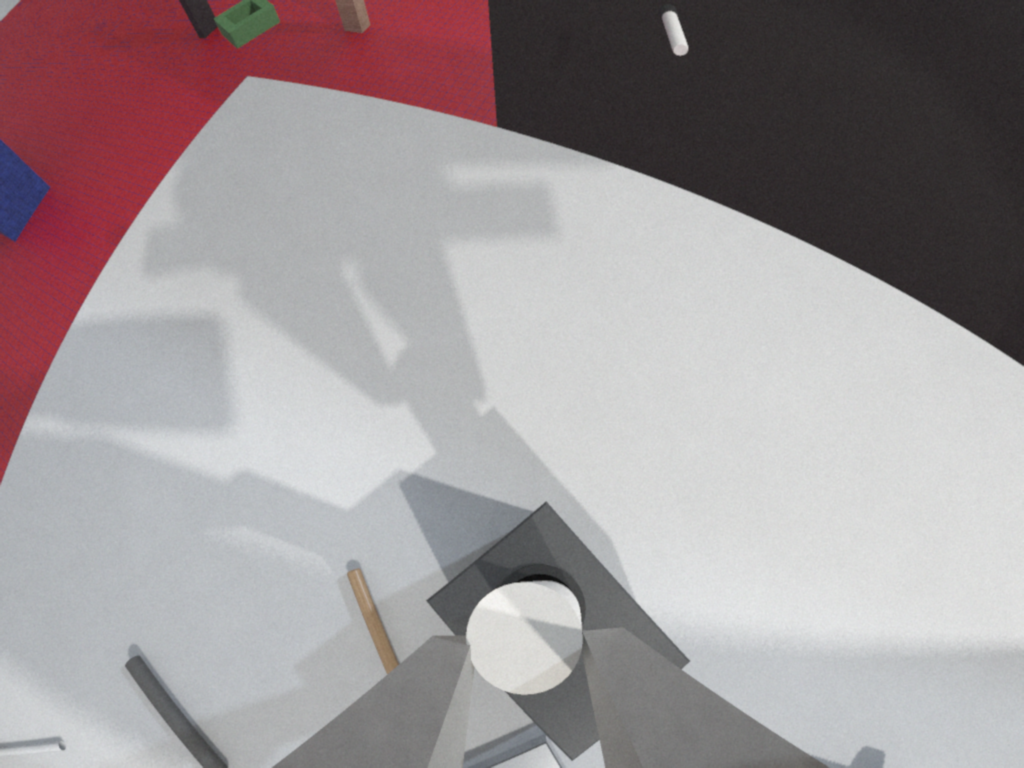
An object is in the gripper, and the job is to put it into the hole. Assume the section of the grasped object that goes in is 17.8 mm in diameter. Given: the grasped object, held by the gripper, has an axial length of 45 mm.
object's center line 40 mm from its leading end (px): [527, 635]
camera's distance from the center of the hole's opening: 13.8 cm
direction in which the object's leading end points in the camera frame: [0.14, 0.32, 0.94]
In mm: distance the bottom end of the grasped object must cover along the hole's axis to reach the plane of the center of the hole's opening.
Hard to tell when looking along the axis: about 0 to 6 mm. A look from the side would help.
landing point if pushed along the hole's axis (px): [545, 613]
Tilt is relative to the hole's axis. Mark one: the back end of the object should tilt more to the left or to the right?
right
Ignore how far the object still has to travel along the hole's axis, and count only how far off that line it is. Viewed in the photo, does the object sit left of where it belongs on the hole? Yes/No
No
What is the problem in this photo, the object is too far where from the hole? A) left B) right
B
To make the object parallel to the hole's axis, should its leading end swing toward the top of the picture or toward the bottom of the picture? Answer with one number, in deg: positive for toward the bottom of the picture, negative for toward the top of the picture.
-1
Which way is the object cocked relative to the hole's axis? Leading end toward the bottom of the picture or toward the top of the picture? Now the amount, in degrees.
down, 1°
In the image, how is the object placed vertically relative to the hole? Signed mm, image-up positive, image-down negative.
-0.8 mm
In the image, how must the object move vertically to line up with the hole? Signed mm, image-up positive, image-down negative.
+0.8 mm
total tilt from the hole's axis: 7°
